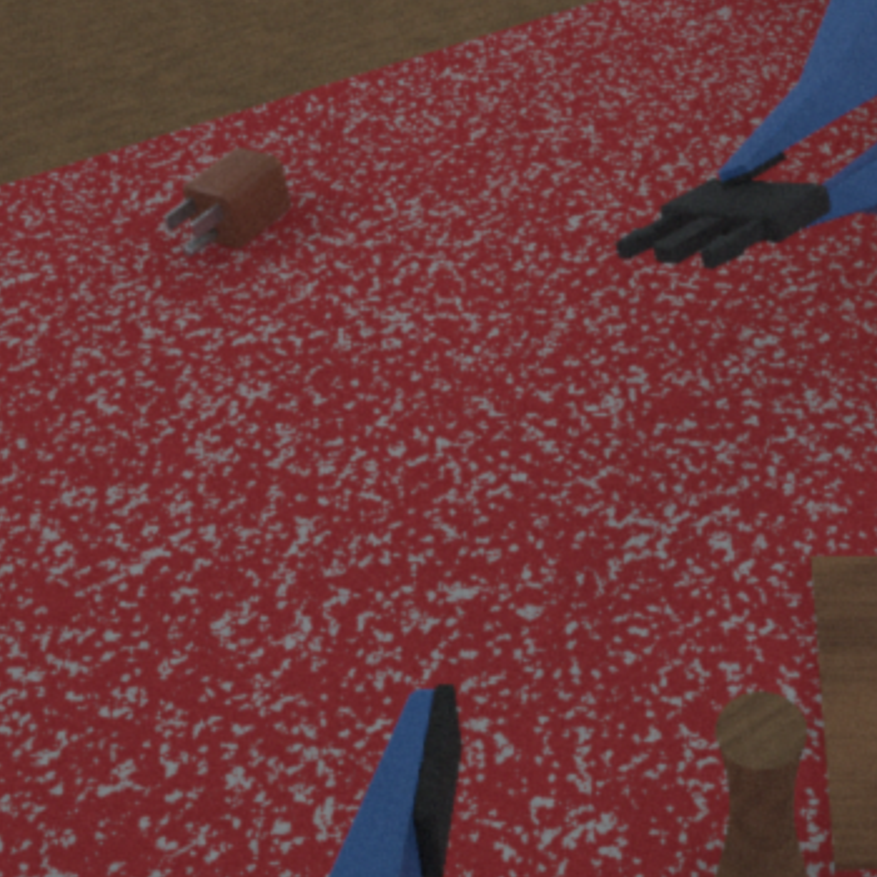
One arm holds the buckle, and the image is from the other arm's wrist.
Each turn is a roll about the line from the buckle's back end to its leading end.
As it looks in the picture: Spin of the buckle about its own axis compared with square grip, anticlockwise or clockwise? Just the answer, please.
clockwise
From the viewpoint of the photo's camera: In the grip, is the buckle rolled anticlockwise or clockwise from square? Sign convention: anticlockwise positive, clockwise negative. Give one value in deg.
-17
